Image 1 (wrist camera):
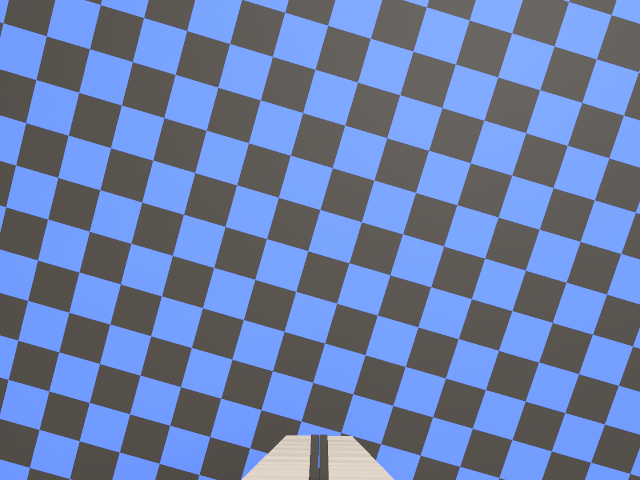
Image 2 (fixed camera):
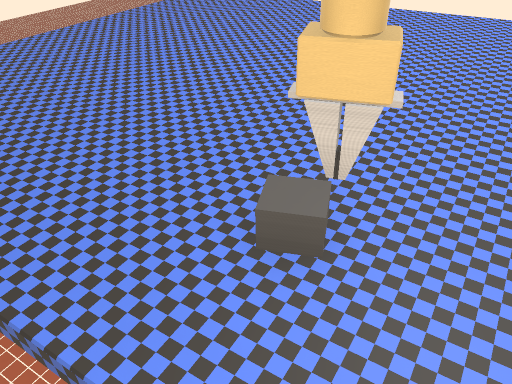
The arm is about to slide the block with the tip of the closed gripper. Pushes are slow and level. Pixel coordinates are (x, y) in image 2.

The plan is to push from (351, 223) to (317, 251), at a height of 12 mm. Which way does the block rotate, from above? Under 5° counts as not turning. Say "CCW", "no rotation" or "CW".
CW
